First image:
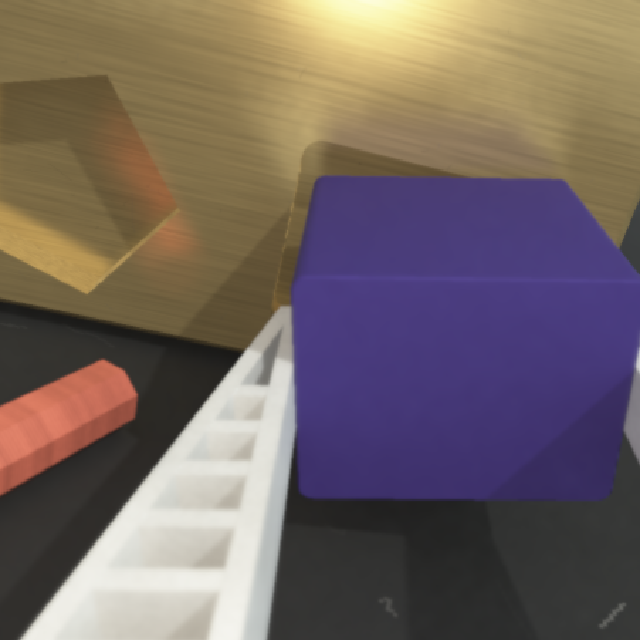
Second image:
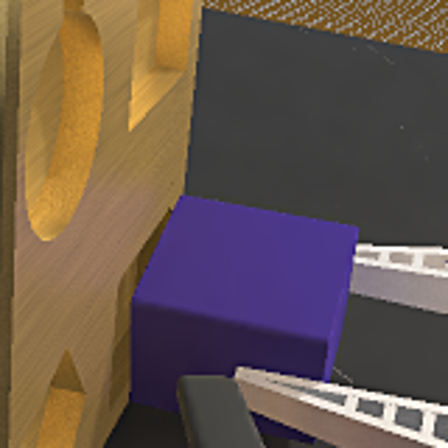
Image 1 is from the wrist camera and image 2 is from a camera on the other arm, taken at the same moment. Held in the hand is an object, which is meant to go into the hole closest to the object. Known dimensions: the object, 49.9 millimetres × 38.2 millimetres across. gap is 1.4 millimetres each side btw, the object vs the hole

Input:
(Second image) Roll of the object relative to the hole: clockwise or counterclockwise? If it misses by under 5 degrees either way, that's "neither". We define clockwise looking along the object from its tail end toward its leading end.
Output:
Counterclockwise
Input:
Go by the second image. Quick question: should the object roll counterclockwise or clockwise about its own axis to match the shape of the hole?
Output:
Clockwise
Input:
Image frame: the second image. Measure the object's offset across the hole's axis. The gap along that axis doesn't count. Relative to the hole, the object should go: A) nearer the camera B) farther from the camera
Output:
A
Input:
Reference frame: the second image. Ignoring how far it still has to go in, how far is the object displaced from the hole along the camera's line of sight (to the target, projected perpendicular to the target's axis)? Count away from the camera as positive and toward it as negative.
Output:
+3.8 mm
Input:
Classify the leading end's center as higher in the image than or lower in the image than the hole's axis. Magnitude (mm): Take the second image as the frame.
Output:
Higher, 3.6 mm
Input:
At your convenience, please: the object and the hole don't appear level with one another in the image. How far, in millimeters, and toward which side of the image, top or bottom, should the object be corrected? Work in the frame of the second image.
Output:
Toward the bottom, 3.6 mm
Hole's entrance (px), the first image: (410, 264)
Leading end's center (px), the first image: (436, 268)
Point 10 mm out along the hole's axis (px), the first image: (413, 283)
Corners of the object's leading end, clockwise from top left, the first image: (313, 175), (570, 178), (547, 352), (316, 350)
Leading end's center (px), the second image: (155, 296)
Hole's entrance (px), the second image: (141, 306)
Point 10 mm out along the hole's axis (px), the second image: (176, 313)
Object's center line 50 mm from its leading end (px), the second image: (334, 333)
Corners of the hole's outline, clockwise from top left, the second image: (172, 203), (160, 326), (107, 417), (118, 281)
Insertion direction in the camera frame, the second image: [-0.94, -0.19, 0.27]
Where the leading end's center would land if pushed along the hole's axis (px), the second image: (146, 294)
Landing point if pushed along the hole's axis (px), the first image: (435, 264)
